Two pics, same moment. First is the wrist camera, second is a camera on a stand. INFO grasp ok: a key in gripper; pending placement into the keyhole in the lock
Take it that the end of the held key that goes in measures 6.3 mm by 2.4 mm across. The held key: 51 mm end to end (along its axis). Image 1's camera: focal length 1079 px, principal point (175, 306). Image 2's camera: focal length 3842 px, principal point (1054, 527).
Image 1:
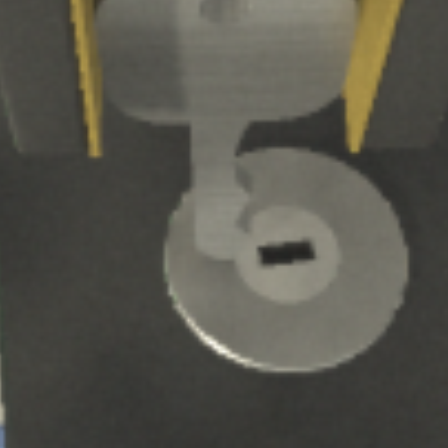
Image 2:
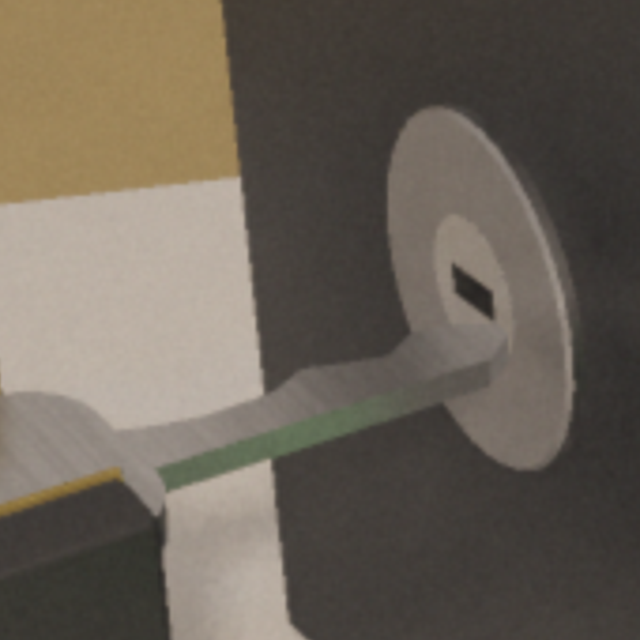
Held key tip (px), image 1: (224, 249)
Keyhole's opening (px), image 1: (286, 253)
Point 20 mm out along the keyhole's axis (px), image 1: (306, 168)
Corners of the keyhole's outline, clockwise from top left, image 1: (256, 246), (311, 239), (316, 260), (260, 267)
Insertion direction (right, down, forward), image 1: [-0.01, 0.38, 0.93]
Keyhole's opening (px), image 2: (473, 292)
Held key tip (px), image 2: (501, 342)
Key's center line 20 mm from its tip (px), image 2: (265, 418)
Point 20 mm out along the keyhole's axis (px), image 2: (234, 361)
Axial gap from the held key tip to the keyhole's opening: 0.2 cm
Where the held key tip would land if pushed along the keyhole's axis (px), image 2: (521, 336)
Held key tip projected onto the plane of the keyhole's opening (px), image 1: (223, 256)

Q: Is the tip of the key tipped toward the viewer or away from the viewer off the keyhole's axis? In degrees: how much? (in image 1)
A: 1° away

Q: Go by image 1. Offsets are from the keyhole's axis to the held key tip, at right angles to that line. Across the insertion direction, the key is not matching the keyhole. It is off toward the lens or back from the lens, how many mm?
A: Toward the lens, 2 mm.

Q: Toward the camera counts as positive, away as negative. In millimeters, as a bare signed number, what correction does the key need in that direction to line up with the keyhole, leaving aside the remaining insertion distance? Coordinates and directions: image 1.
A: -2

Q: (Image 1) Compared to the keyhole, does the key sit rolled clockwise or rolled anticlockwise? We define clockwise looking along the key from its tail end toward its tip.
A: Clockwise

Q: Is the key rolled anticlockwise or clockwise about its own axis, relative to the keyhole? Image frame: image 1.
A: Clockwise

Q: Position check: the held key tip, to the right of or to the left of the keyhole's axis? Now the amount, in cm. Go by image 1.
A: 0.7 cm left

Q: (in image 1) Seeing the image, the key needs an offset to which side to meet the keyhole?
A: The right

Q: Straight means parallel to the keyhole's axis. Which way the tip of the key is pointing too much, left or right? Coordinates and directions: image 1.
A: It points too much to the right.

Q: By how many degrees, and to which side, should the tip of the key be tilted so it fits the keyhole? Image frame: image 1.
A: 3° to the left

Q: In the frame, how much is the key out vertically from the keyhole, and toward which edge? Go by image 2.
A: 4 mm, toward the bottom edge

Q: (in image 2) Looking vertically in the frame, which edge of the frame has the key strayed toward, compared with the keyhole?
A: The bottom edge

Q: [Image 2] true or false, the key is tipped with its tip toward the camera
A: false

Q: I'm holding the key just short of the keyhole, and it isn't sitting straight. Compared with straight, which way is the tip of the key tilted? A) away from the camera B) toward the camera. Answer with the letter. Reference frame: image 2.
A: A
